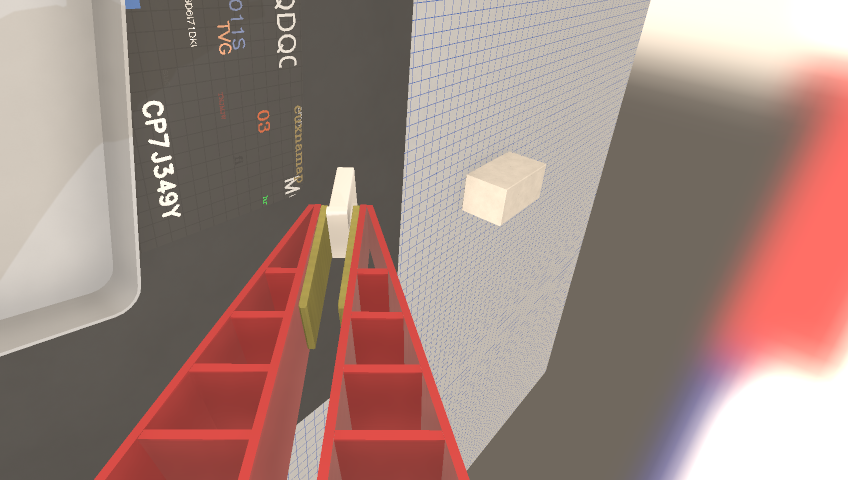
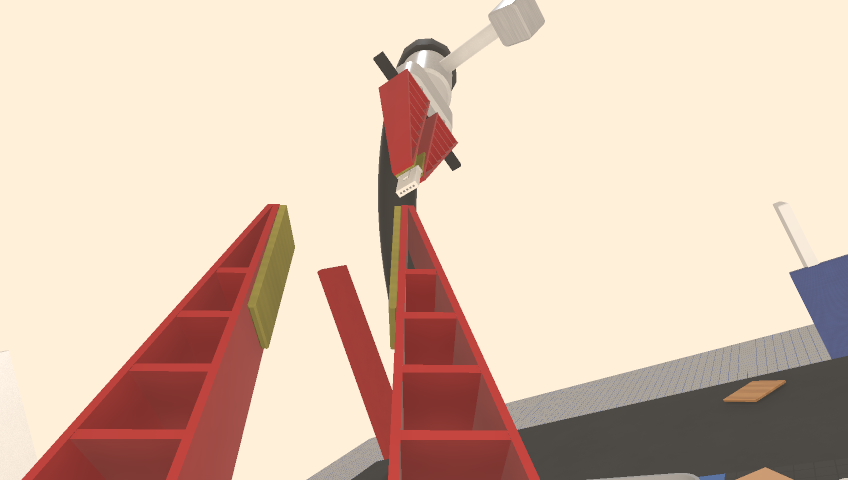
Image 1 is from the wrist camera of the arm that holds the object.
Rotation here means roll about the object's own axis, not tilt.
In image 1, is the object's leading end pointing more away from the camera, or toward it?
Away
